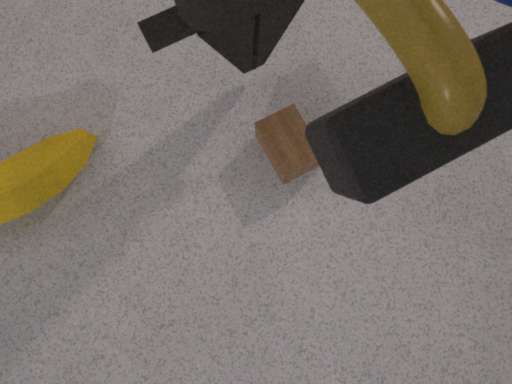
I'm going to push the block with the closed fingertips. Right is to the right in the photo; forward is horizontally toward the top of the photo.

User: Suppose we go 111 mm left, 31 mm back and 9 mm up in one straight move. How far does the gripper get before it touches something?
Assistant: All the way
